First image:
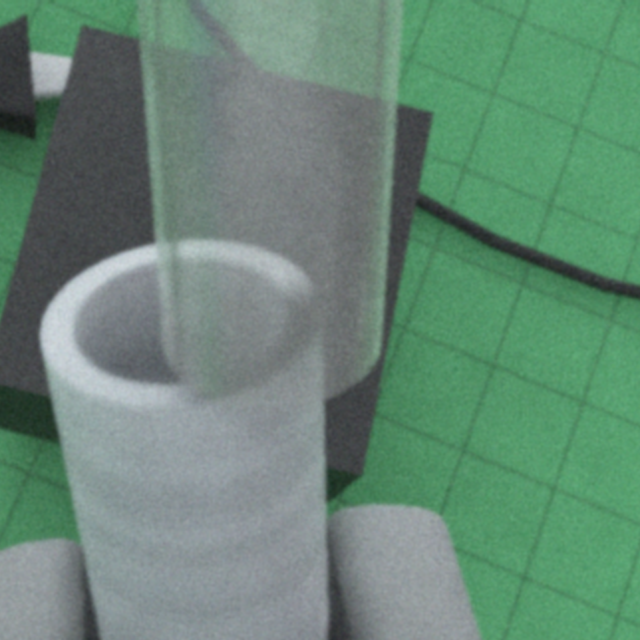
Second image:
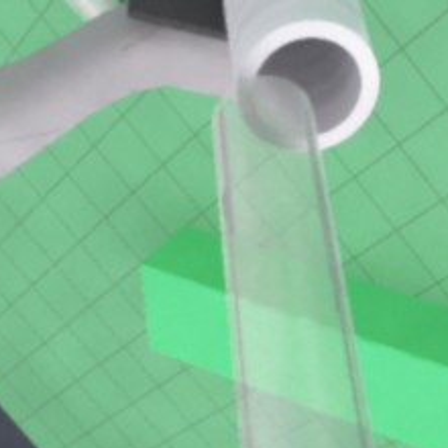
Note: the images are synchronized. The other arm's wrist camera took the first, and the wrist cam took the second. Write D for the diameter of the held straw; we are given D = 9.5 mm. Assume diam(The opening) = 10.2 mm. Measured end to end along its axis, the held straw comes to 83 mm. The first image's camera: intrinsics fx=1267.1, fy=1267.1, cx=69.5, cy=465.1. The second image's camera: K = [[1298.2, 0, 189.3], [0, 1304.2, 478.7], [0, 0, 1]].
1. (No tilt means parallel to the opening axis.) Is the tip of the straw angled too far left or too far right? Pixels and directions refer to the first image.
Too far left
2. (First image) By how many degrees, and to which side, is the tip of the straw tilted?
2.2° to the left
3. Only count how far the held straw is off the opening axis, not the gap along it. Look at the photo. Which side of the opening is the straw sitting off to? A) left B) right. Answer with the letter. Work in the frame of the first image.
B
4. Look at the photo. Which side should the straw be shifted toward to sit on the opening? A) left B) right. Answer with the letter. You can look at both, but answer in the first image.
A
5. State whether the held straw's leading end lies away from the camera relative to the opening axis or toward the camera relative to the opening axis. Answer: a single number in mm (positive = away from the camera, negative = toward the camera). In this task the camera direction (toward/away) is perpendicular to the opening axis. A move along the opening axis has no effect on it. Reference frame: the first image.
-3.0
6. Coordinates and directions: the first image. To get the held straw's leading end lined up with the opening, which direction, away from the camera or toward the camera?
Away
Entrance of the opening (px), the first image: (178, 317)
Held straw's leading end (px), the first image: (271, 341)
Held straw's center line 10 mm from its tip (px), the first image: (269, 136)
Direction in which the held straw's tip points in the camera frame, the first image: [0.11, 0.74, 0.66]
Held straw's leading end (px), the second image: (262, 121)
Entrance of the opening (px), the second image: (307, 88)
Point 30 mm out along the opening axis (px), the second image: (349, 289)
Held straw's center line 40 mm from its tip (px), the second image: (304, 428)
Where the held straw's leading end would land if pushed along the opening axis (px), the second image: (262, 119)
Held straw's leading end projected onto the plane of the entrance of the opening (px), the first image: (271, 346)
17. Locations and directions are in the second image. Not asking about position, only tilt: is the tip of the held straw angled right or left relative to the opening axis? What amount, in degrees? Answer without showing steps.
Right, 0.8°
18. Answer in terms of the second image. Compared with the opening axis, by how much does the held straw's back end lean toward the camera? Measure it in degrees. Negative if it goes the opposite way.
-2.1
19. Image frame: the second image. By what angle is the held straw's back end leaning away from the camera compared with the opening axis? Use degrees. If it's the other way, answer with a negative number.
2.1
